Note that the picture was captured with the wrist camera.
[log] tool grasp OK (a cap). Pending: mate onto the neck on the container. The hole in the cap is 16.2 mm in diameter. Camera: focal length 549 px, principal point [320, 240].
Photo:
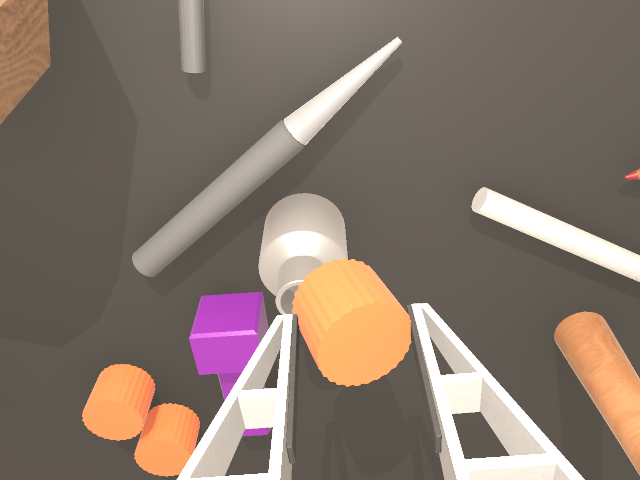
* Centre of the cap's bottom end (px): [336, 298]
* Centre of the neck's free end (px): [302, 302]
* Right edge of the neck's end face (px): [329, 302]
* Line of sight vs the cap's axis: 41.0°
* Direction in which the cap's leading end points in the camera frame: [-0.33, -0.47, 0.82]
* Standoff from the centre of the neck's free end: 12 mm
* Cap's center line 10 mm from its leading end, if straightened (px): [338, 327]
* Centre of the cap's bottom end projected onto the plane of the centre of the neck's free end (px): [334, 268]

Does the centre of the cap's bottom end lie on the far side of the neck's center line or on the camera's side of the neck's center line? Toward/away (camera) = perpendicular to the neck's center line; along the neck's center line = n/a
Camera's side

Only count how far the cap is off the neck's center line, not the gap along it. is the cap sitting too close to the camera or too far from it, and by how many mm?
too close to the camera, 11 mm

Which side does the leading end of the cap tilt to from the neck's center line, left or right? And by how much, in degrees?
18.7° left
